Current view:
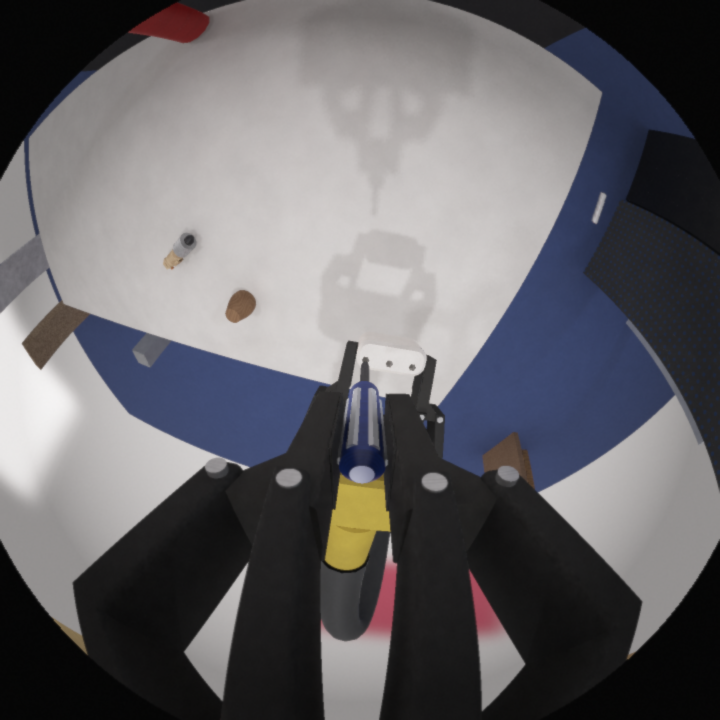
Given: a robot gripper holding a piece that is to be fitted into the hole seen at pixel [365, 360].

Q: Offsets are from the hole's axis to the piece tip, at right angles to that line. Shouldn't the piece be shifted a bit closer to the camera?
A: No
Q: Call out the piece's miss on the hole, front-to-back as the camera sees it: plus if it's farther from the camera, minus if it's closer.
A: -5.7 mm
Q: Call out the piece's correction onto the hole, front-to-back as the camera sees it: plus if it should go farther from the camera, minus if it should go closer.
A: +5.7 mm
